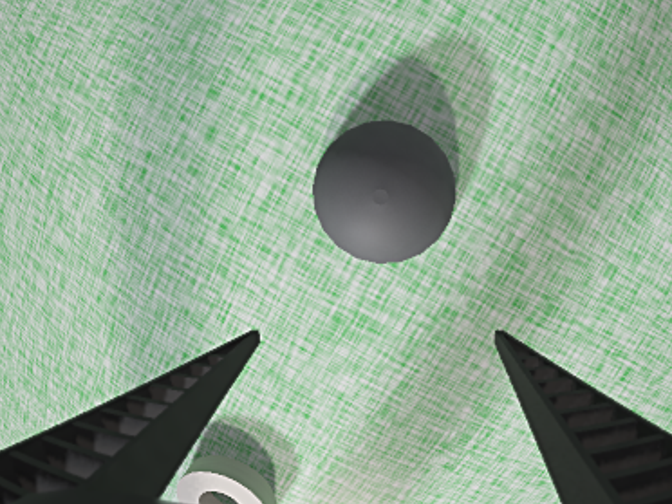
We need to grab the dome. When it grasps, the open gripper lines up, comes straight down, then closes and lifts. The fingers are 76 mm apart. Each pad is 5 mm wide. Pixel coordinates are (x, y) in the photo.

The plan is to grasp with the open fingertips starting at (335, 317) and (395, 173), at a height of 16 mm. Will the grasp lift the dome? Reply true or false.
false
